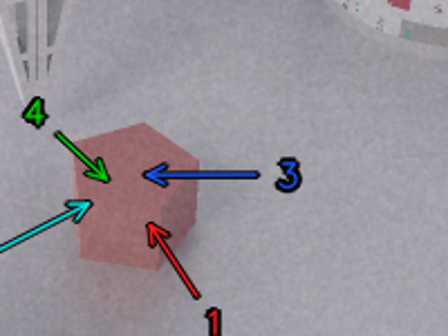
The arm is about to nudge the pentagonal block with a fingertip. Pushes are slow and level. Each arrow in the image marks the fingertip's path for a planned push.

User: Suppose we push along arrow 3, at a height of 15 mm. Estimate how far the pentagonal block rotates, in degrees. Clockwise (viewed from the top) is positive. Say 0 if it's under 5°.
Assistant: -7
